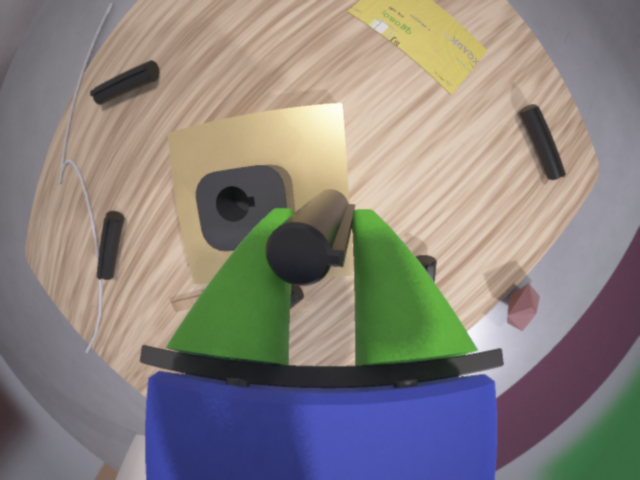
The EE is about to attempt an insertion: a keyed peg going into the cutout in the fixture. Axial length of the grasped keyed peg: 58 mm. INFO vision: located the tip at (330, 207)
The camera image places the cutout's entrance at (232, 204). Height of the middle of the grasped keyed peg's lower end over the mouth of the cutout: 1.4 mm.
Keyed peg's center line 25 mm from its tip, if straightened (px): (332, 218)
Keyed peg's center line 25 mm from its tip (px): (321, 221)
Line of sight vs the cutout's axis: 22°

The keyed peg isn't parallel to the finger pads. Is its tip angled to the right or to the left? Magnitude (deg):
9° right
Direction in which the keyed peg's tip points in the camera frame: [0.18, -0.32, 0.93]

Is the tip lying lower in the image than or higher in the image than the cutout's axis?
Lower

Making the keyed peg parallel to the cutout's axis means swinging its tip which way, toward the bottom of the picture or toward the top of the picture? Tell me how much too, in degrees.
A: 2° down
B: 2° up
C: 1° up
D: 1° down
A

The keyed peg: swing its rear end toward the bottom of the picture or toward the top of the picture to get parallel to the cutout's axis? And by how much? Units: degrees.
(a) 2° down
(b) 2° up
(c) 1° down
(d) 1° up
b

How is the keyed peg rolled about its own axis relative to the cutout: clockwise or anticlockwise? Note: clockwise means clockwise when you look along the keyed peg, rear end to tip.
Clockwise

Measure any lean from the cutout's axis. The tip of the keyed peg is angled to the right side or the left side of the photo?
It is angled to the right side.
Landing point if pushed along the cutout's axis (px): (330, 206)
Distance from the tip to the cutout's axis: 45.6 mm
